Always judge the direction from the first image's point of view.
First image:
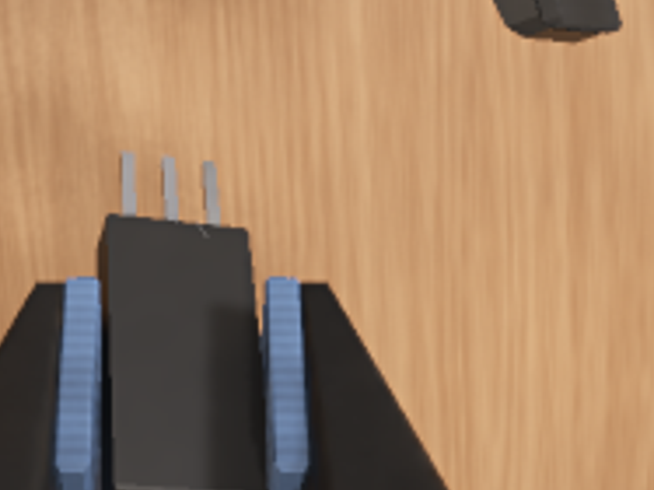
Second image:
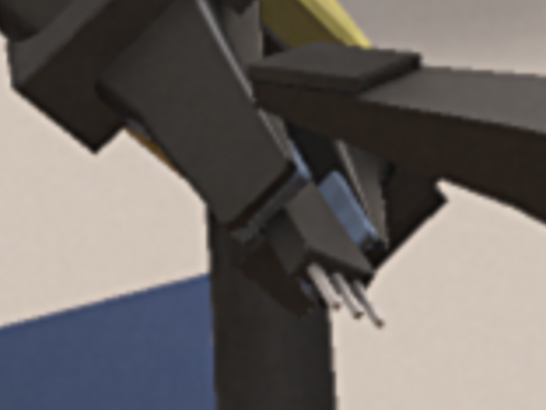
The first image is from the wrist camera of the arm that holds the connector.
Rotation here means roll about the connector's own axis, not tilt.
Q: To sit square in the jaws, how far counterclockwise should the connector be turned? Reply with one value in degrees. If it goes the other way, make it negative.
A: 13

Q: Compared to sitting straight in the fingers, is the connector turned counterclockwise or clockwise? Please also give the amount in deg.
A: 13 deg clockwise
